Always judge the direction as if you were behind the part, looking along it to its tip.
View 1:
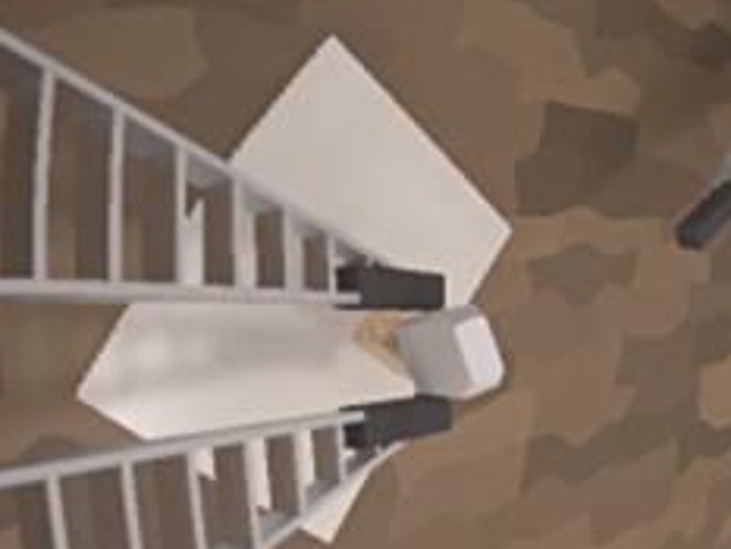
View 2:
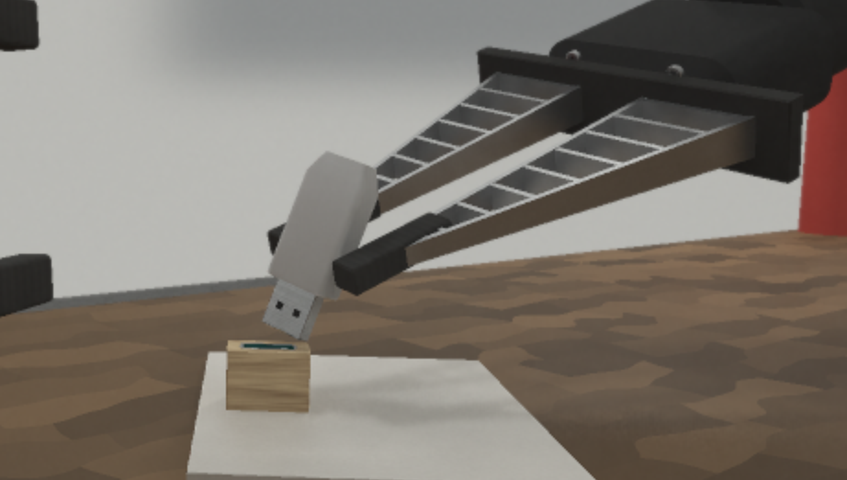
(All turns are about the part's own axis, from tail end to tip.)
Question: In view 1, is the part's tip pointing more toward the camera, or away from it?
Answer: Away
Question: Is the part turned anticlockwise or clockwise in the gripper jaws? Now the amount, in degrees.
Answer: Anticlockwise, 18°
